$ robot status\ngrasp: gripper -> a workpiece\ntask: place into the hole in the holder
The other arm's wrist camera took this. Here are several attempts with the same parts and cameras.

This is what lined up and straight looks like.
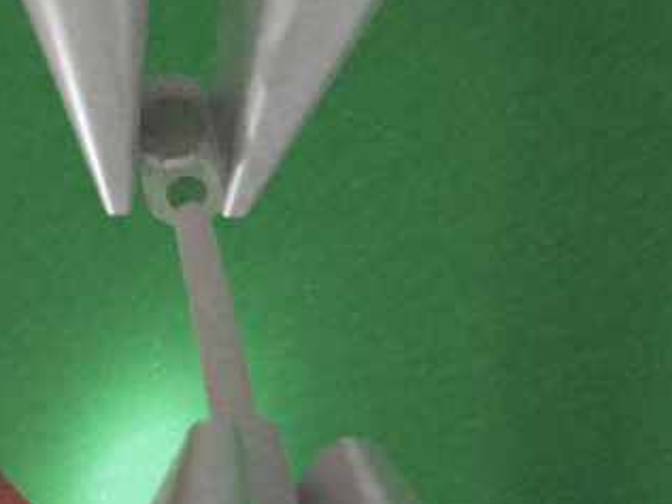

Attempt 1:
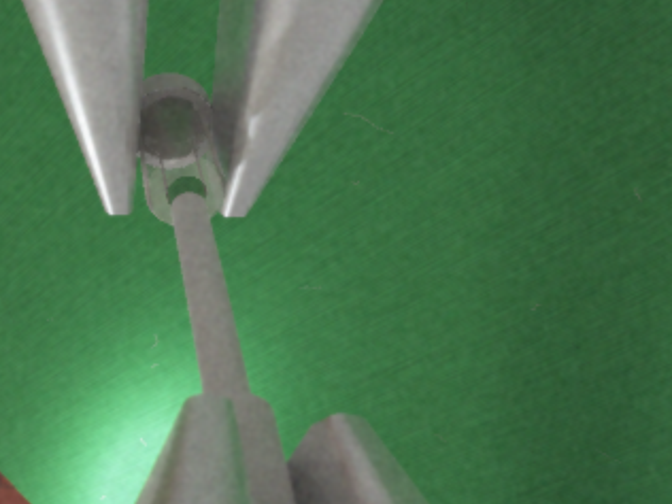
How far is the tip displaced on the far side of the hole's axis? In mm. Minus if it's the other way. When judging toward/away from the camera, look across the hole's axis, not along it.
0
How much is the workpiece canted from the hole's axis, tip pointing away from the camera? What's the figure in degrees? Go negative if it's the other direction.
0
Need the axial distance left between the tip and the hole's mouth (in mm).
3

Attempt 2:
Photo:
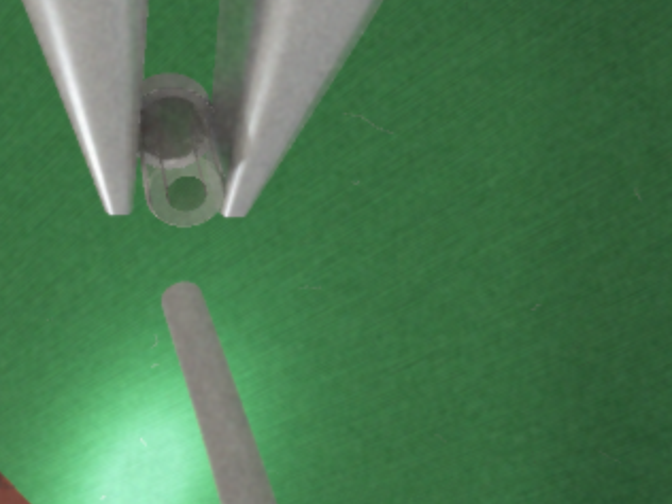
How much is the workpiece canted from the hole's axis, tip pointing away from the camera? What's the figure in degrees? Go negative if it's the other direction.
-2
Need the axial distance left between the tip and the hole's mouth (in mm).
20

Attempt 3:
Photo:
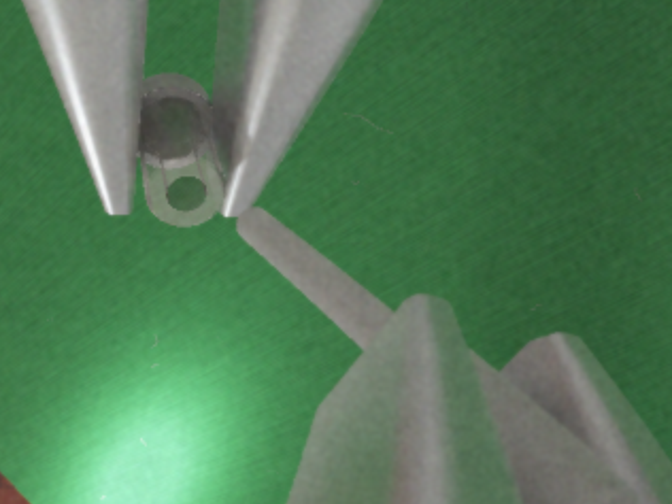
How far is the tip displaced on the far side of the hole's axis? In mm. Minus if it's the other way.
4
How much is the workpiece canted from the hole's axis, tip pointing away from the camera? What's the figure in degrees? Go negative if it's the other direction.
12
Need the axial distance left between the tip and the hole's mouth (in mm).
4

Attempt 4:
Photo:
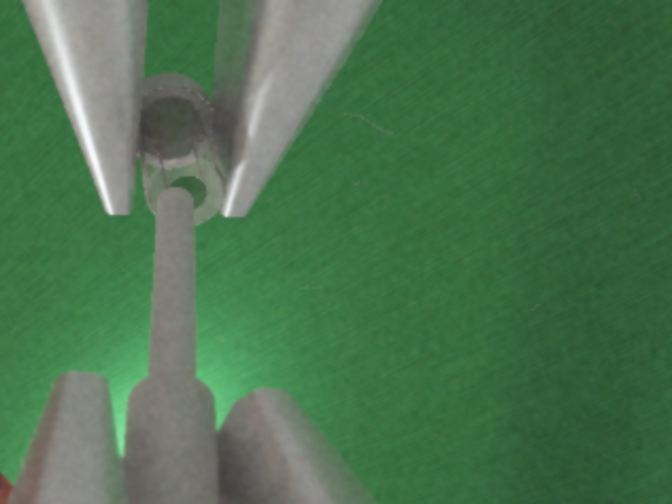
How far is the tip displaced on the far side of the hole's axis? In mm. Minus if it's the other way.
-1
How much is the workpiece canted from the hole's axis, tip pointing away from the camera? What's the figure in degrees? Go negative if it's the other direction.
4
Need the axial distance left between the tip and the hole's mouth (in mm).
3

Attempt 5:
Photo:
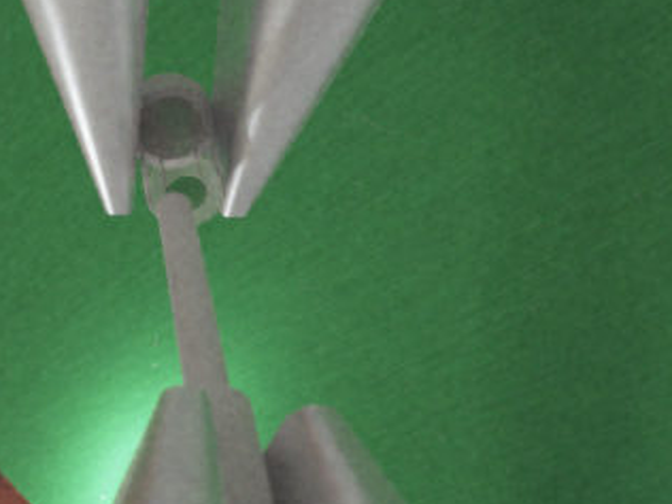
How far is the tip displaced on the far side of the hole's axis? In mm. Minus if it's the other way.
1
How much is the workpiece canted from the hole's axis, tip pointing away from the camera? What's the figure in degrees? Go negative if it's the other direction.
0
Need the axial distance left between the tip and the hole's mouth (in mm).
0

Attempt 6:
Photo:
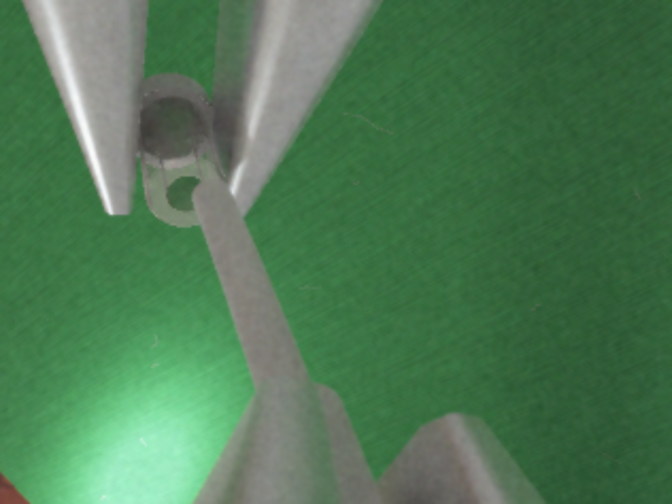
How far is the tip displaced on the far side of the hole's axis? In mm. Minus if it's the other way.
-5
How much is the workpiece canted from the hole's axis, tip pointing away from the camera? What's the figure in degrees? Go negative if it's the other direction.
2
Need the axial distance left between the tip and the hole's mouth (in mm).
10
